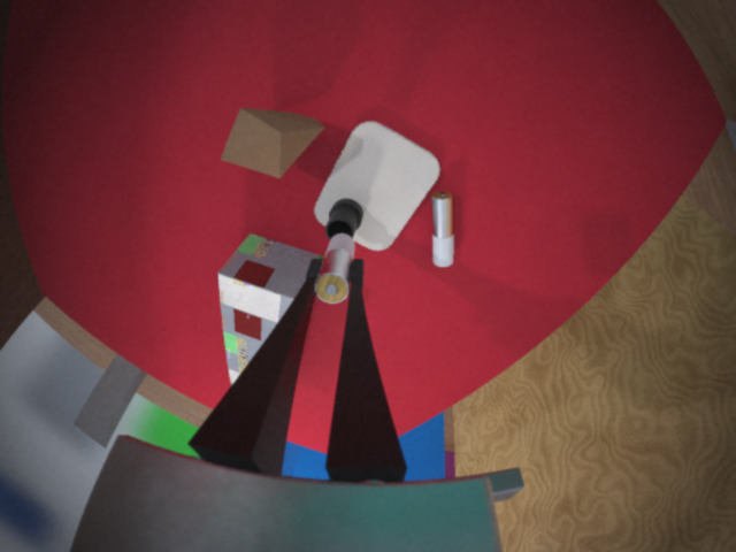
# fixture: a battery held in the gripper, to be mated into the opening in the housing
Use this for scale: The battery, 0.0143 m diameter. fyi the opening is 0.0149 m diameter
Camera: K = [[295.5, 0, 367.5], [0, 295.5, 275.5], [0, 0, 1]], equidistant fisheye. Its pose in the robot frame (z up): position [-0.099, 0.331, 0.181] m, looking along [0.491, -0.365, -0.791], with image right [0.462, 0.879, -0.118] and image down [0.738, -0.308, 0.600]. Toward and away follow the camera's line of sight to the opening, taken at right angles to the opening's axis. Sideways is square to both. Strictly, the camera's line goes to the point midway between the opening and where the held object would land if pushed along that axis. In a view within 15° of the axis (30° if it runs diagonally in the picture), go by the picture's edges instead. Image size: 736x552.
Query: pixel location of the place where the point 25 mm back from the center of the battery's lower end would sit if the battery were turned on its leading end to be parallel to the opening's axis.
(332, 271)

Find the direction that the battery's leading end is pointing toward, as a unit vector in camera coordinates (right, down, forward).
[0.01, -0.45, 0.89]

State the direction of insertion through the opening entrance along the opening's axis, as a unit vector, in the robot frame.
[0.00, 0.00, -1.00]

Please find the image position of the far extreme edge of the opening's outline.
(335, 241)

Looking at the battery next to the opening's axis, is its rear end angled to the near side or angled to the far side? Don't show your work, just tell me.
Near side

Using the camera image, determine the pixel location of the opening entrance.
(339, 231)

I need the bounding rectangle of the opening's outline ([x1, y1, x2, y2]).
[327, 220, 352, 242]

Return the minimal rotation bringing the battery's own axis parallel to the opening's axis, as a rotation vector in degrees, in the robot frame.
[11, 7, 0]

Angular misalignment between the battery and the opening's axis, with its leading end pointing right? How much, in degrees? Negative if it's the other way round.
-2

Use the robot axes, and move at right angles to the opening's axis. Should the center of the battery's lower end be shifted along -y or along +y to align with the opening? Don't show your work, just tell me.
-y

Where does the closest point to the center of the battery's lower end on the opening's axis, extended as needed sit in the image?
(335, 241)
